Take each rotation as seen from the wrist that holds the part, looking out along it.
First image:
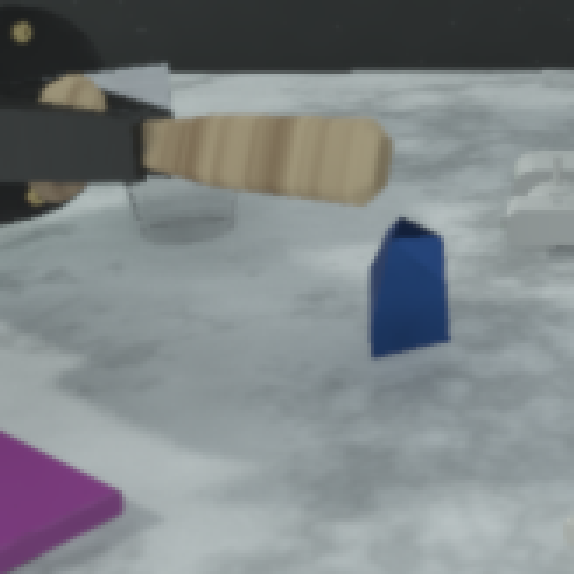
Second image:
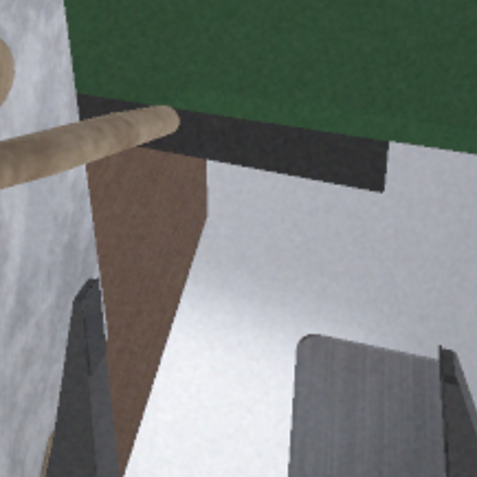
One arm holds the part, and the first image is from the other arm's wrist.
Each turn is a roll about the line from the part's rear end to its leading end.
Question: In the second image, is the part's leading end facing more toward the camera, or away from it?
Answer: Away
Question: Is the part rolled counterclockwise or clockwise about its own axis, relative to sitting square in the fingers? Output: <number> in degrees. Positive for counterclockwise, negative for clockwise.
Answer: 17.9
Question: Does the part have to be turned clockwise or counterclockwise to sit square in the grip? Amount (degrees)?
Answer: Clockwise, 17.9°
